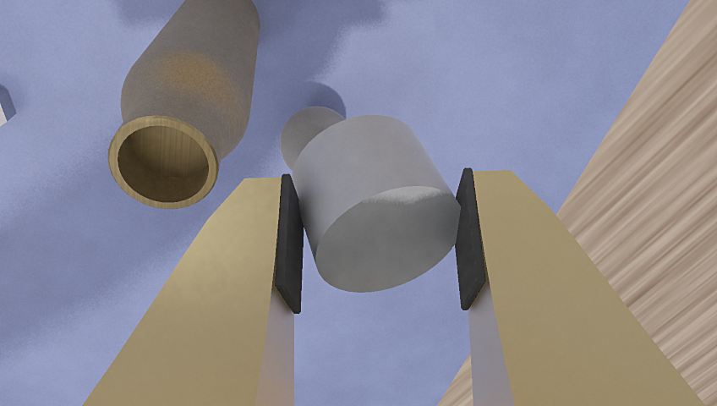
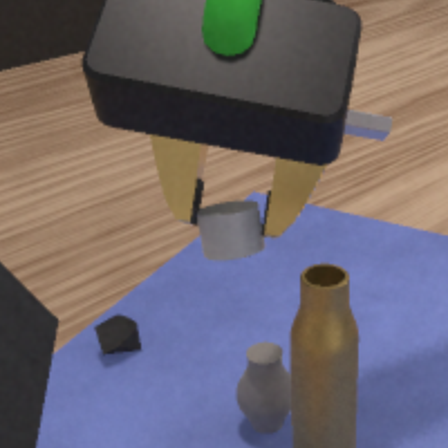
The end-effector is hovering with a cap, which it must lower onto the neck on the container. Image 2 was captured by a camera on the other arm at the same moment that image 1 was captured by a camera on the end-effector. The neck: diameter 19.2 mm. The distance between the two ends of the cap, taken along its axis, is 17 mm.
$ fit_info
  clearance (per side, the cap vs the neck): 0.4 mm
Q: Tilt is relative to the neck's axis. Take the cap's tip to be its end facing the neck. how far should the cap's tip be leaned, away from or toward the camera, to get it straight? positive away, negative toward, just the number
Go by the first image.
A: +12.1°
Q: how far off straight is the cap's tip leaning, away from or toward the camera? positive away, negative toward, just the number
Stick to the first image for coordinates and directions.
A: -12.1°
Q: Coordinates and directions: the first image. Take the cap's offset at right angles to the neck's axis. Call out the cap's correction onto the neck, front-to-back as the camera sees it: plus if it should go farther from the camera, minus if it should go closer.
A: +6.9 mm
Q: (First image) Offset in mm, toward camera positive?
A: 6.9 mm
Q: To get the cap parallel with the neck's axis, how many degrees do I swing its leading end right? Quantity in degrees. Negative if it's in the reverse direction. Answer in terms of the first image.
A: 11.5
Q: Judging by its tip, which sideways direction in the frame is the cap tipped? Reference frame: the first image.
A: Left
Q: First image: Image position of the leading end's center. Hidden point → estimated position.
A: [357, 170]
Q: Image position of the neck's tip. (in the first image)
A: [163, 165]
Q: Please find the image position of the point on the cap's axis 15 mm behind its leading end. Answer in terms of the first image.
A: [386, 234]
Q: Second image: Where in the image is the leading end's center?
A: [234, 251]
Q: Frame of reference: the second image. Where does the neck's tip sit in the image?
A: [324, 275]
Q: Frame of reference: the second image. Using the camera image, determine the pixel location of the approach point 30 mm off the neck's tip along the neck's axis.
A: [325, 207]
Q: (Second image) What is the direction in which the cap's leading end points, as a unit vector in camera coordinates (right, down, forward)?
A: [0.11, 0.94, 0.32]
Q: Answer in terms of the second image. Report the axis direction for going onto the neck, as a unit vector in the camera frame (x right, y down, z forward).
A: [-0.05, 0.84, 0.54]
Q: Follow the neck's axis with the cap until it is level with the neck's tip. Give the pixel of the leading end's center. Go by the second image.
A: [236, 272]
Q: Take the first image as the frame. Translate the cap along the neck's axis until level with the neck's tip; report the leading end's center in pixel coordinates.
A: [351, 146]
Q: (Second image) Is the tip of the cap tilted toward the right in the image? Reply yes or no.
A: yes
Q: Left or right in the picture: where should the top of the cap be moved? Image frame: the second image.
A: Right
